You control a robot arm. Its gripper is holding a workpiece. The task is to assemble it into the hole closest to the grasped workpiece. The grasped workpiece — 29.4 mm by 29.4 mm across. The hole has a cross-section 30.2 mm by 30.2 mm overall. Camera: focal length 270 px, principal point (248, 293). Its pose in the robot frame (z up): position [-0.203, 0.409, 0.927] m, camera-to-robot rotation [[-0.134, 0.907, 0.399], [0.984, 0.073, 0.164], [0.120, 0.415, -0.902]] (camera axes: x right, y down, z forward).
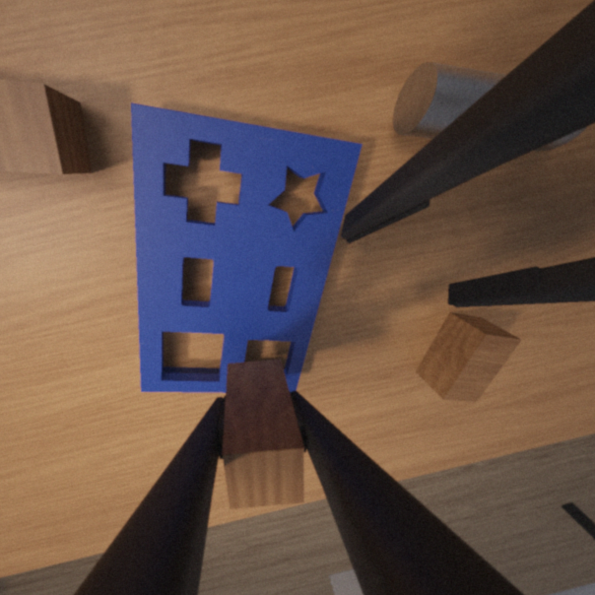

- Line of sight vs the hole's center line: 40°
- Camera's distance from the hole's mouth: 17.7 cm
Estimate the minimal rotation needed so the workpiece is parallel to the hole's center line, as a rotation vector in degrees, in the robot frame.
[-5, 4, 0]
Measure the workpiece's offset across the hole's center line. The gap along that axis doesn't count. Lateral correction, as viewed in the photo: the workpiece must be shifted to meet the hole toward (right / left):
Right
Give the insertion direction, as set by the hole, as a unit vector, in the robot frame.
[0.00, 0.00, -1.00]
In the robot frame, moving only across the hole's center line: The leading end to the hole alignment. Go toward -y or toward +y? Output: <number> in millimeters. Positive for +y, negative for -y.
+11
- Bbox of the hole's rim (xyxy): [241, 339, 295, 379]
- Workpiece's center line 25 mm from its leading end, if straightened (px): (263, 419)
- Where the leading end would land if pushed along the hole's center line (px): (251, 361)
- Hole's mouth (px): (267, 360)
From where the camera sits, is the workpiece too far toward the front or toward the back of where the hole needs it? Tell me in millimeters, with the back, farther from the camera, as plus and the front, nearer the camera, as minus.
-2 mm
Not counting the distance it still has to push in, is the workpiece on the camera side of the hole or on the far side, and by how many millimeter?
On the camera side, 2 mm.
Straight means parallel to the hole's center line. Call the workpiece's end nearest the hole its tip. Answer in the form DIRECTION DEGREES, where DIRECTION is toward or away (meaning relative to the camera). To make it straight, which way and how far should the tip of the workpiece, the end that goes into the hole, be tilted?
toward 5
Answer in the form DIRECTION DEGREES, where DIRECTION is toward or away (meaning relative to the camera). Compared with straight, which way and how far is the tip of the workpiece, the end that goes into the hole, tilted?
away 5
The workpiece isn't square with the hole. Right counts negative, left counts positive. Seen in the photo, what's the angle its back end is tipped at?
4°
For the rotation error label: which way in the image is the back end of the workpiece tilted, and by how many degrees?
Left, 4°
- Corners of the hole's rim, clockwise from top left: (247, 339), (295, 341), (286, 379), (241, 378)
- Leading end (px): (255, 382)
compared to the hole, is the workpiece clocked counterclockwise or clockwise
counterclockwise
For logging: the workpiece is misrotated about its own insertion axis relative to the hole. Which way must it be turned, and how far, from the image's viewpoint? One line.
clockwise 11 degrees
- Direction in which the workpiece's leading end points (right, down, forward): [-0.04, -0.34, 0.94]
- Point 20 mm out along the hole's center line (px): (274, 383)
